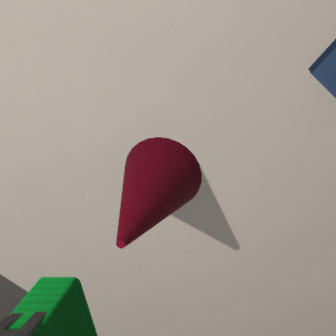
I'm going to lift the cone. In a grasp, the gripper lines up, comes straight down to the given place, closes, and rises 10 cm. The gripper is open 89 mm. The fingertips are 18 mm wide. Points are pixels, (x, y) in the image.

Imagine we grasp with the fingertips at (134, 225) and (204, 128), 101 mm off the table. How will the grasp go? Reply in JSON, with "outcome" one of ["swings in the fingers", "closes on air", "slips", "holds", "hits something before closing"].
{"outcome": "hits something before closing"}
